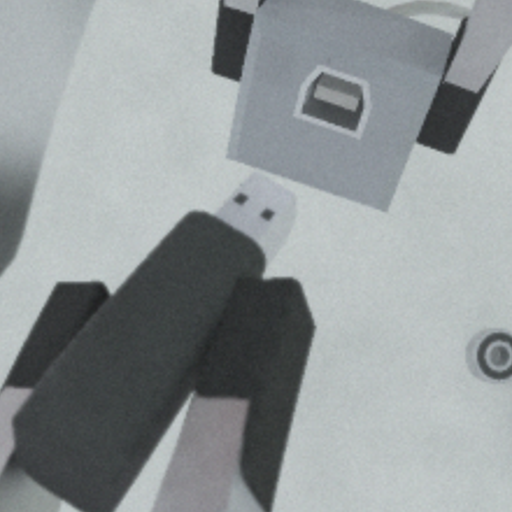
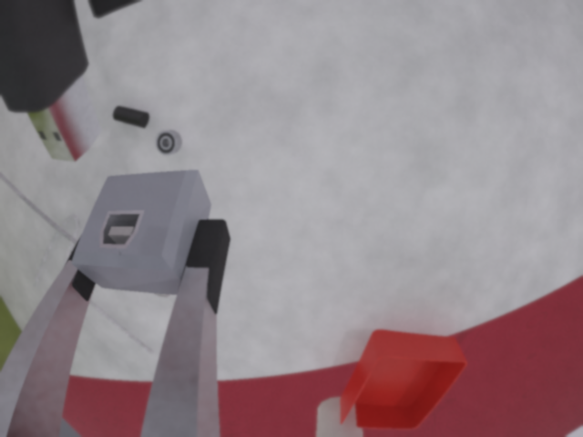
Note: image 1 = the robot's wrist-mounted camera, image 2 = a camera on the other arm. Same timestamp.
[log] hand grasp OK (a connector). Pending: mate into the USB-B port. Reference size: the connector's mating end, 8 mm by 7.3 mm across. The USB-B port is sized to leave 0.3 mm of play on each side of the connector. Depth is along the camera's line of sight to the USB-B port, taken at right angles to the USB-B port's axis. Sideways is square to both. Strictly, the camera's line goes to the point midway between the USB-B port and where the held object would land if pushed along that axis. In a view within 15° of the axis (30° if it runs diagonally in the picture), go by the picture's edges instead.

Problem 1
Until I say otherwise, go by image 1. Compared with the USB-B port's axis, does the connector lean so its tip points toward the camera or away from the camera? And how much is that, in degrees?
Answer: Away, 2°
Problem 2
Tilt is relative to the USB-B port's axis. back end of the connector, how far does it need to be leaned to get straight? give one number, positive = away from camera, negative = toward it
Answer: +2°
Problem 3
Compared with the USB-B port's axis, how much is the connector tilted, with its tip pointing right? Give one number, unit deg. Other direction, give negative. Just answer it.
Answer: 11
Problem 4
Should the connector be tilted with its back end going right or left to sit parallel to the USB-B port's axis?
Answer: Right
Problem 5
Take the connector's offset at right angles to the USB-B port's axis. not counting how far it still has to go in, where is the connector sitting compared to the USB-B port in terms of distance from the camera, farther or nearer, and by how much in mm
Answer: farther, 1 mm
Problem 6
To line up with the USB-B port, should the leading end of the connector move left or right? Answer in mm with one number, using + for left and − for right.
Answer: -2
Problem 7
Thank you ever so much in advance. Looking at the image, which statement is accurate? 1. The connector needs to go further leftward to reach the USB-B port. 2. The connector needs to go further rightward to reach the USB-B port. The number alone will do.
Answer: 2
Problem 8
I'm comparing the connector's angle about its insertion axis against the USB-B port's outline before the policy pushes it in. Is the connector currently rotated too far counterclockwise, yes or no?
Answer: No.
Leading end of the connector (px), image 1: (268, 202)
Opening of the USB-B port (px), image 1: (334, 100)
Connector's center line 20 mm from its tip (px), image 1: (182, 307)
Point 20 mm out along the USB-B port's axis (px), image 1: (295, 186)
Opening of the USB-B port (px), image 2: (119, 228)
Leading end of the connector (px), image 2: (74, 145)
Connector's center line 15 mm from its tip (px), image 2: (42, 69)
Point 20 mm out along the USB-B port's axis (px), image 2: (70, 164)
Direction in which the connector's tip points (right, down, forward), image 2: [-0.15, 0.53, 0.83]
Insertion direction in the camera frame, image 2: [0.02, 0.59, 0.81]
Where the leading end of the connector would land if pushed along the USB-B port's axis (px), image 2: (129, 224)
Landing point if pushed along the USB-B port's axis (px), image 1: (317, 101)
